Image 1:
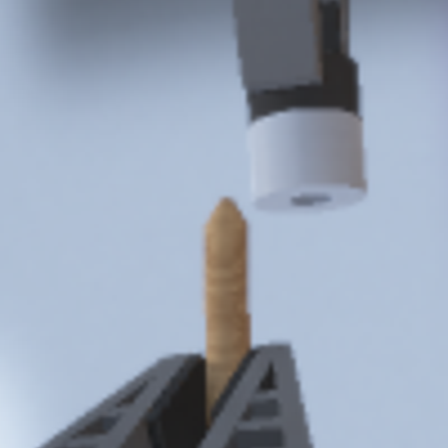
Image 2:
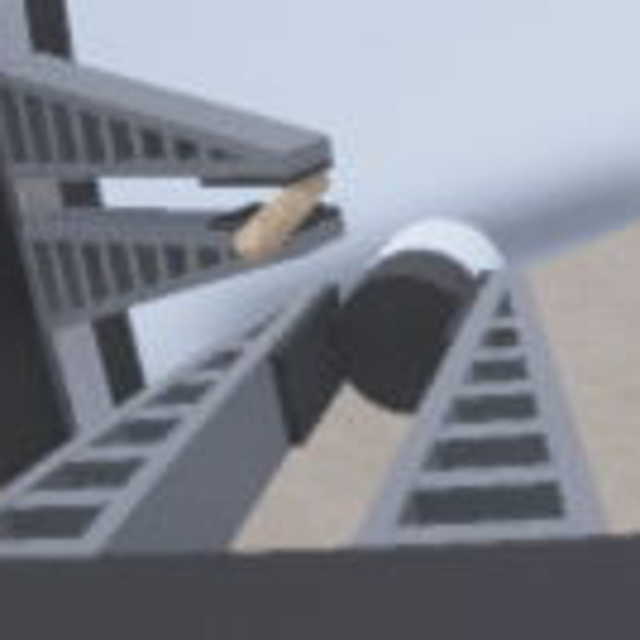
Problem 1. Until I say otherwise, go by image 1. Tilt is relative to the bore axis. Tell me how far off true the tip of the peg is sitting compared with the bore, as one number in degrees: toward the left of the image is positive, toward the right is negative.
-3°
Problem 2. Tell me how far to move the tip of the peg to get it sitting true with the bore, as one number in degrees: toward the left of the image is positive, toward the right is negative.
3°
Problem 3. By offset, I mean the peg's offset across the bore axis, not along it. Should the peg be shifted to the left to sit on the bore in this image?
No
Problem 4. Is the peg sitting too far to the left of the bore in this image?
Yes
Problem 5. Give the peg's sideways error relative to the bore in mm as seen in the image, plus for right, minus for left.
-13 mm
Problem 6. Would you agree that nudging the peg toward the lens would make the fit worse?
Yes
